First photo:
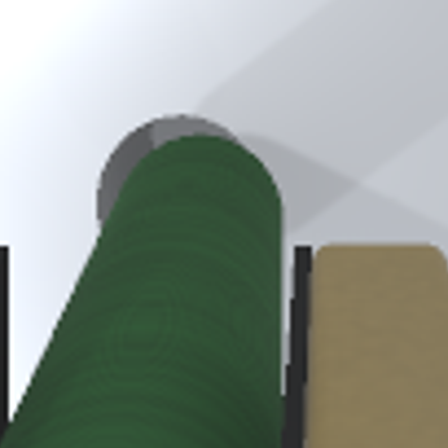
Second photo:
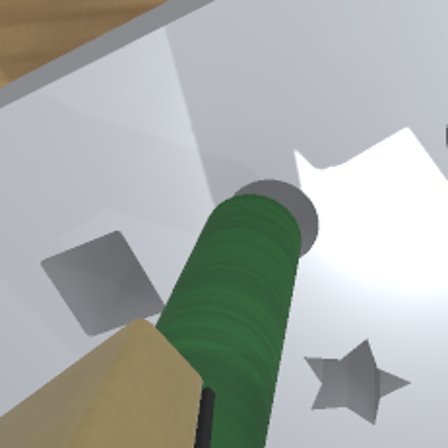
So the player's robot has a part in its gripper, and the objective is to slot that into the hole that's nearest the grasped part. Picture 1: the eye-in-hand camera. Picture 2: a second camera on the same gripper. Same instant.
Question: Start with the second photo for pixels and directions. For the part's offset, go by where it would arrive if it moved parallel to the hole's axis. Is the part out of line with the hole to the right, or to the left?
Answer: left

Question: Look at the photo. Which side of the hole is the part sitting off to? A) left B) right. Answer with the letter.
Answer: A

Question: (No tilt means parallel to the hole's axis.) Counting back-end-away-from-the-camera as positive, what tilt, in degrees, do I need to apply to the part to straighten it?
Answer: 3 degrees

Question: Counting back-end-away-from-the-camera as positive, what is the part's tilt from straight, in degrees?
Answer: -3 degrees

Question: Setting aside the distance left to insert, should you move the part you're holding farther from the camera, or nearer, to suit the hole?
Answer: Farther

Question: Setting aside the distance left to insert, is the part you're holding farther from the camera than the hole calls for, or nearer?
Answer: Nearer
